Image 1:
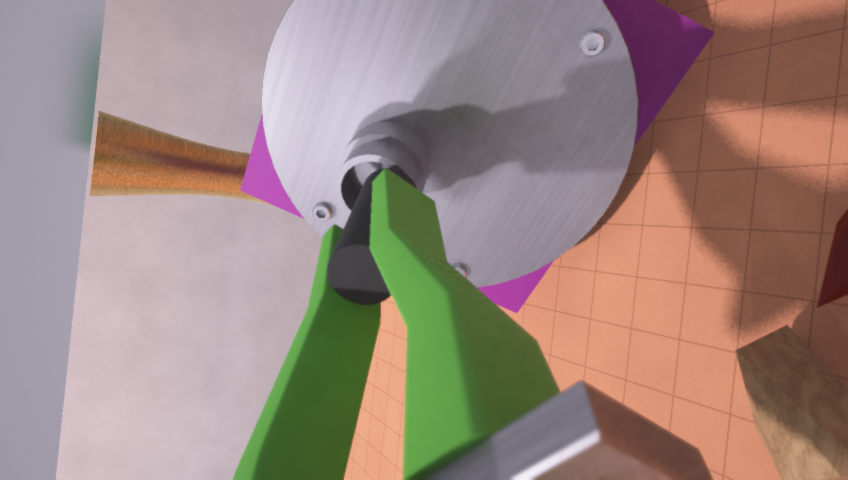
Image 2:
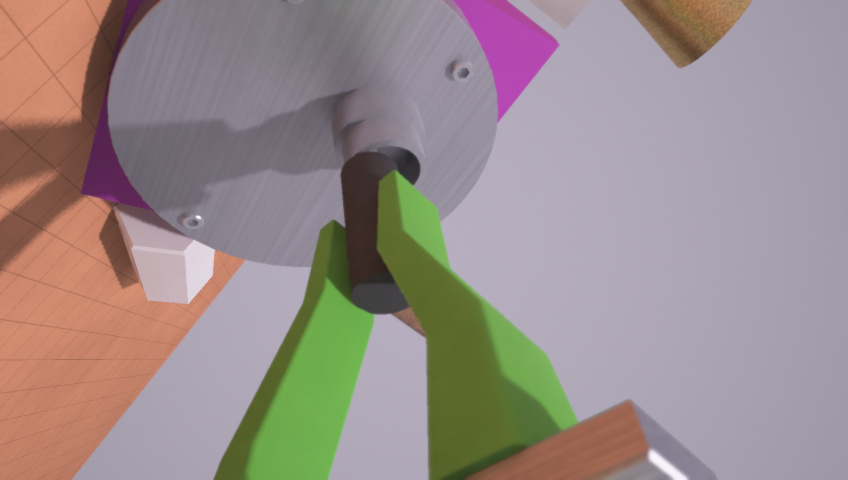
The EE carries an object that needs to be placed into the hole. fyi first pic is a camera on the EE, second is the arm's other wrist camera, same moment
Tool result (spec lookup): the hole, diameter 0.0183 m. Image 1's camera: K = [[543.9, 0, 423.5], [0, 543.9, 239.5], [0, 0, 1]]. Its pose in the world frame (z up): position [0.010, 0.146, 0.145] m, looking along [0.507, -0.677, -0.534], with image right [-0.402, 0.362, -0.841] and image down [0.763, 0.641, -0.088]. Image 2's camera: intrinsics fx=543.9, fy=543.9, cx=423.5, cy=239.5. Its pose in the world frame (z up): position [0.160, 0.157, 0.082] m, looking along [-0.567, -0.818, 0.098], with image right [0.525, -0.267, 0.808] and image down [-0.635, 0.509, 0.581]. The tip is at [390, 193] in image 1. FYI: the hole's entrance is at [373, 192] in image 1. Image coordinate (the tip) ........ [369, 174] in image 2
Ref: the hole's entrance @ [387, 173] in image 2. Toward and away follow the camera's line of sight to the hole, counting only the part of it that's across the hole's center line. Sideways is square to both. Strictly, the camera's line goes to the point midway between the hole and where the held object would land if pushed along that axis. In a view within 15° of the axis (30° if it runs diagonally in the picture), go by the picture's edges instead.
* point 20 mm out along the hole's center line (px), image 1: [356, 227]
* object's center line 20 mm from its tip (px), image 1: [378, 229]
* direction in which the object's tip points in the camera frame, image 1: [0.09, -0.51, 0.86]
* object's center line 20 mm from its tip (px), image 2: [377, 228]
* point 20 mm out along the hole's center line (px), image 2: [399, 226]
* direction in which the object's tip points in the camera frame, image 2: [-0.16, -0.73, 0.66]
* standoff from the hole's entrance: 0.4 mm
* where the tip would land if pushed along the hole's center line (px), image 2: [369, 173]
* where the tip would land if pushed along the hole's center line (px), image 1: [390, 193]
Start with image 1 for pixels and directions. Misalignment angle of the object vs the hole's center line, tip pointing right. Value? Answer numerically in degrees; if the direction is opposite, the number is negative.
-2.0
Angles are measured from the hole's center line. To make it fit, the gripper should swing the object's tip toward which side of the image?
Right
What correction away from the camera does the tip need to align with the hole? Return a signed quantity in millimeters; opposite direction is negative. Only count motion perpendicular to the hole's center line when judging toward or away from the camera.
2.0
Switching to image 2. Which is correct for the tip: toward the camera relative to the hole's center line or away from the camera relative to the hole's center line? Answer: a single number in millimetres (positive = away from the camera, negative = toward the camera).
-1.1
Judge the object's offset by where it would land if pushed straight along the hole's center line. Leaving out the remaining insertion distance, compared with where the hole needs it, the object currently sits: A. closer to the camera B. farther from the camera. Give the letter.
A
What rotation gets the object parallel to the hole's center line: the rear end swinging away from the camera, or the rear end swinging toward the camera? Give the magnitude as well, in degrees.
away, 0.8 degrees
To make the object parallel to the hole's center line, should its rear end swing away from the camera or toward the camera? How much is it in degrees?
away, 0.8 degrees
